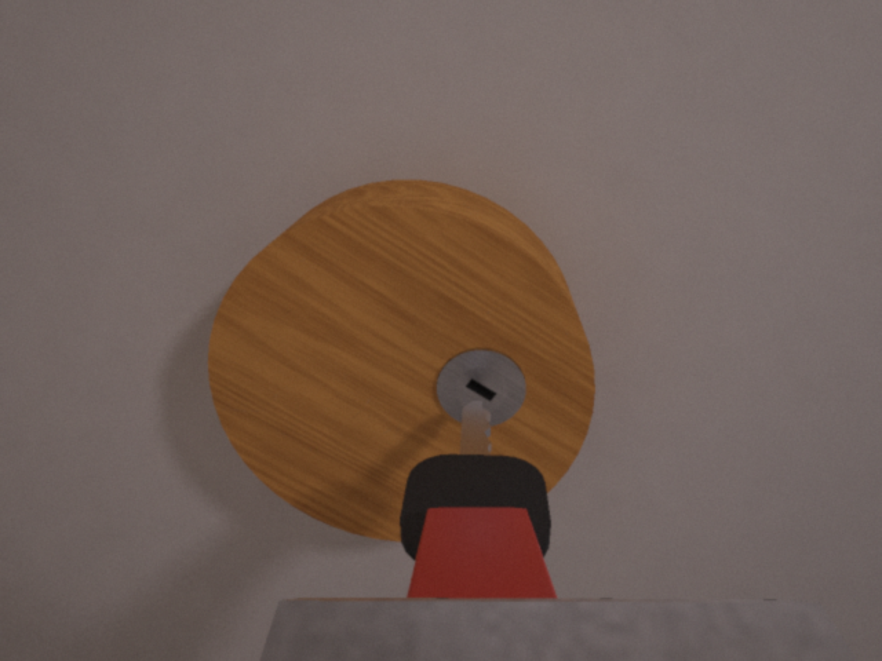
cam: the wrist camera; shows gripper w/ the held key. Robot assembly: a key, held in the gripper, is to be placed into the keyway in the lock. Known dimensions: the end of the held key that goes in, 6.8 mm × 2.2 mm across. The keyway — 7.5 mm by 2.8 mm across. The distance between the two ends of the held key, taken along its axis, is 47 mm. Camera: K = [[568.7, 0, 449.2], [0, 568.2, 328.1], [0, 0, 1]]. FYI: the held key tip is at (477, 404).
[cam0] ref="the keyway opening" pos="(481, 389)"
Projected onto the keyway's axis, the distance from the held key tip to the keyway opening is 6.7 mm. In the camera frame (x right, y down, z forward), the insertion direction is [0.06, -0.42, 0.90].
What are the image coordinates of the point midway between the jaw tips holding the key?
(476, 530)
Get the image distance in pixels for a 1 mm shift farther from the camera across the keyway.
3.5
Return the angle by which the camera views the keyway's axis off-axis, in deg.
31.2°
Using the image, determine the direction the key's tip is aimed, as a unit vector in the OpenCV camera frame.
[0.06, -0.42, 0.90]
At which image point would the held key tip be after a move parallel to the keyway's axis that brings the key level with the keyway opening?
(478, 389)
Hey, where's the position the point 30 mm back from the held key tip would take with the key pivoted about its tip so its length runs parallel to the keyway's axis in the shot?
(475, 492)
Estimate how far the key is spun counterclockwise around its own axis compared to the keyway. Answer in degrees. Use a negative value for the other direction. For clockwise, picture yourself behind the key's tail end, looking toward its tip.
33.6
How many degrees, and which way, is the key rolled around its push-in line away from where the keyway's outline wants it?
33.6° counterclockwise.
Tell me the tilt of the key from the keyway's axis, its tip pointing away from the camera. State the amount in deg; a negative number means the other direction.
0.0
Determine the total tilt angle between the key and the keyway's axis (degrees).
0.0°
